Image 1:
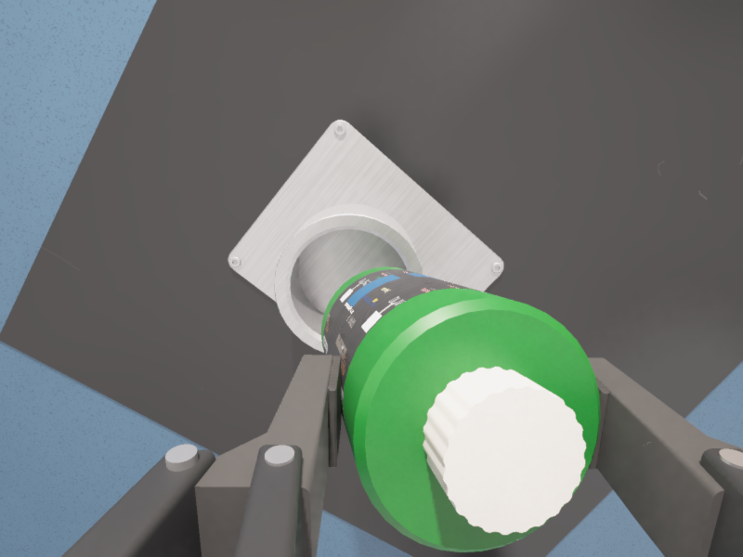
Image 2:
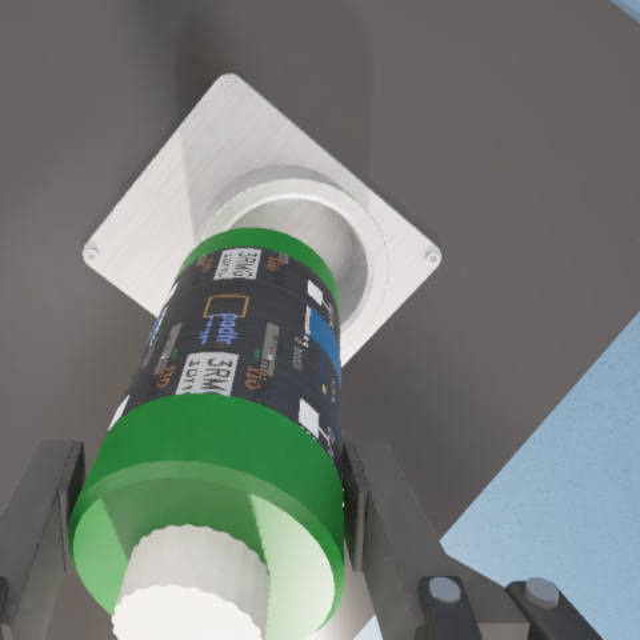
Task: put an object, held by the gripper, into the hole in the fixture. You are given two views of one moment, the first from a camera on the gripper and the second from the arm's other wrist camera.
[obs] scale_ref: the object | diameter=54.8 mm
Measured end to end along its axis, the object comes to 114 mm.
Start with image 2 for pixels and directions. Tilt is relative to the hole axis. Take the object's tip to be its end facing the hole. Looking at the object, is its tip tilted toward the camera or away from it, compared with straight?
toward
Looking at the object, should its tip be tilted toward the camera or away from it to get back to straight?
away
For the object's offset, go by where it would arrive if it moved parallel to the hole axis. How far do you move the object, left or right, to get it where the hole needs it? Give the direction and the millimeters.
14.6 mm right
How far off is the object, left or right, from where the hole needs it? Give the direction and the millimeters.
14.6 mm left
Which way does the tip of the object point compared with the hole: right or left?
Right
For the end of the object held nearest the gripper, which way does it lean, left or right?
left
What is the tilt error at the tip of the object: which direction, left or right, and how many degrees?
Right, 12°
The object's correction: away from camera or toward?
Away from the camera.
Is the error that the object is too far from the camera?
No
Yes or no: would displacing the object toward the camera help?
No
